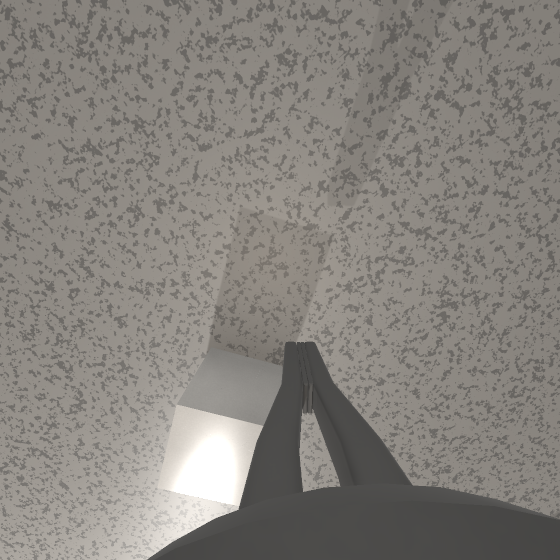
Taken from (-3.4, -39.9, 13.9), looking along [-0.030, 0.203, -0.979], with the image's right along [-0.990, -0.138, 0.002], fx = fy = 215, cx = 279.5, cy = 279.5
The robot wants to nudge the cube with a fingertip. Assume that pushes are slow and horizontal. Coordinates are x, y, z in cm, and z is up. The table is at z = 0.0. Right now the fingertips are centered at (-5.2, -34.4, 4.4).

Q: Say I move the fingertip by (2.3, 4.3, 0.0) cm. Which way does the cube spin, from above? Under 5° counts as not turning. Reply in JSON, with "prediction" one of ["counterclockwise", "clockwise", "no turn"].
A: {"prediction": "no turn"}
